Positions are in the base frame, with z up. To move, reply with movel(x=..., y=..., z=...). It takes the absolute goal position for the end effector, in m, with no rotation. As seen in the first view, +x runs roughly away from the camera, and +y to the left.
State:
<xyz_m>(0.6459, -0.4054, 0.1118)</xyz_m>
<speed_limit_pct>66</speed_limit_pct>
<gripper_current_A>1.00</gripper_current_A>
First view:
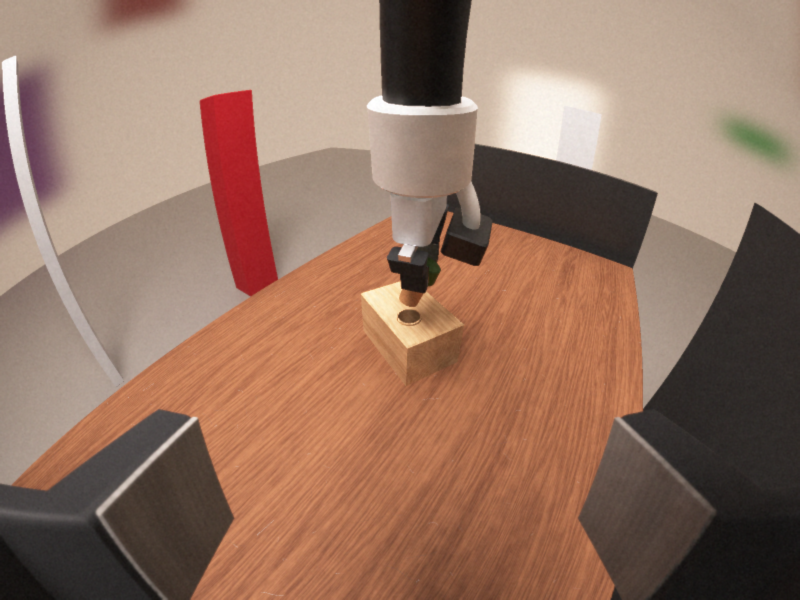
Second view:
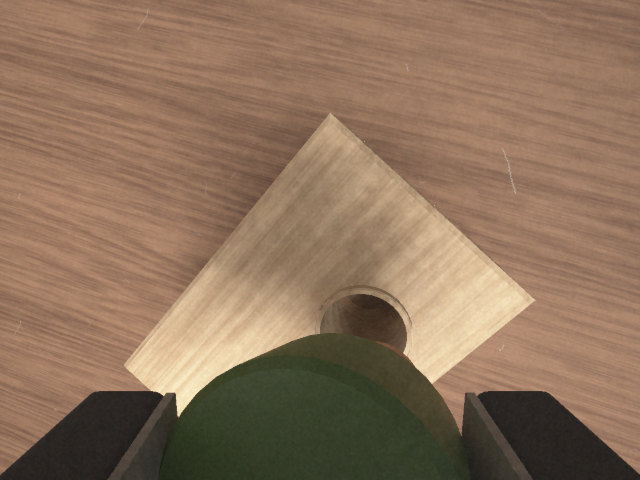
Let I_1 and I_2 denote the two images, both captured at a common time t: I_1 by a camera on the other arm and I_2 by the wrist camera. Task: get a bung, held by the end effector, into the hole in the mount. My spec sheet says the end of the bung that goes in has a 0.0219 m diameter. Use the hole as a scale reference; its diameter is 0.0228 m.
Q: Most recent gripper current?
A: 1.00 A
